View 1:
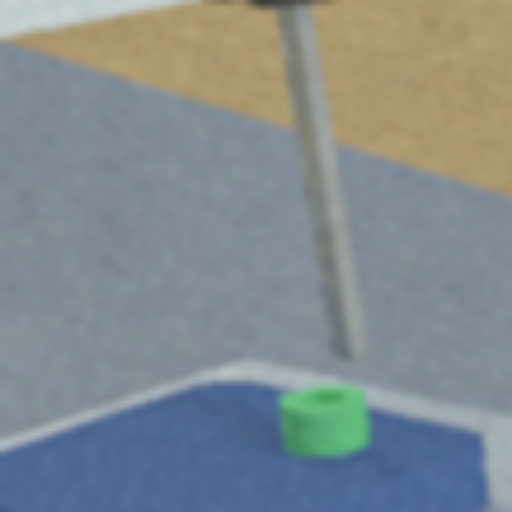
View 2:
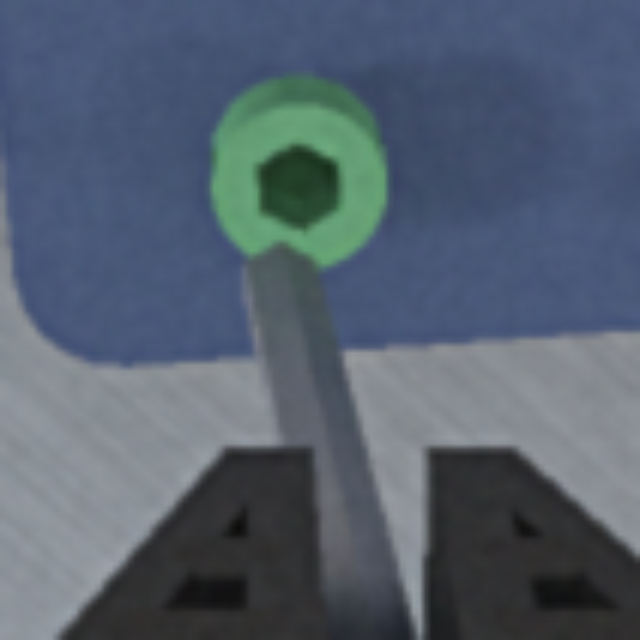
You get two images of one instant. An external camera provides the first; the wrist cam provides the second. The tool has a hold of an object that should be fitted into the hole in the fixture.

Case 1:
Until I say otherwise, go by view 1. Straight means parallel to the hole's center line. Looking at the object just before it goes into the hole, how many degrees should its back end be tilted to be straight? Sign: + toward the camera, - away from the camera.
+1.7°
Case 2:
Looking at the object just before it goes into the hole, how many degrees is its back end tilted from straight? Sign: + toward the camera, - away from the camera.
-1.7°
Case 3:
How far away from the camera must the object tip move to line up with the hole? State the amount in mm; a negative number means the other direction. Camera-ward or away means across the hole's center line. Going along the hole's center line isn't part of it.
-1.3
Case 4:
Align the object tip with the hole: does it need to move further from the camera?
No
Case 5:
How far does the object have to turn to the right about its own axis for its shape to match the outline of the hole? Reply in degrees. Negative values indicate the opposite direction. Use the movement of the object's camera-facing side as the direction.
4.3
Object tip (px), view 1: (350, 354)
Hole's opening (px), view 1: (322, 397)
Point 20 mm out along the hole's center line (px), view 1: (306, 232)
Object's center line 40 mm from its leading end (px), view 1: (295, 21)
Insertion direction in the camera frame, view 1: [0.08, 0.97, 0.24]
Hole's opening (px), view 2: (299, 188)
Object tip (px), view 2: (280, 277)
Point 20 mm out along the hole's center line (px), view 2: (307, 318)
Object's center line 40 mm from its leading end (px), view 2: (349, 579)
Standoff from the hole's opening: 4.5 mm
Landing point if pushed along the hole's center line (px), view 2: (279, 250)
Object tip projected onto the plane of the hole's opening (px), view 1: (354, 391)
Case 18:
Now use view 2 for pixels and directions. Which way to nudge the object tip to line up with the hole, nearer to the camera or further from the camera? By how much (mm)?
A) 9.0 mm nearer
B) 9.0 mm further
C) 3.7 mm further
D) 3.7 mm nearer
D
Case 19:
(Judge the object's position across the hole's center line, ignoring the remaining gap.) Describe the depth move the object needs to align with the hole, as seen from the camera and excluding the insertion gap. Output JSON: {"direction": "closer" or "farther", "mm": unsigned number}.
{"direction": "closer", "mm": 3.7}
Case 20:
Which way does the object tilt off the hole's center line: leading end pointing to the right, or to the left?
Left
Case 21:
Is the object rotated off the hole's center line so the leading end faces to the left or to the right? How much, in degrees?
Left, 3.7 degrees
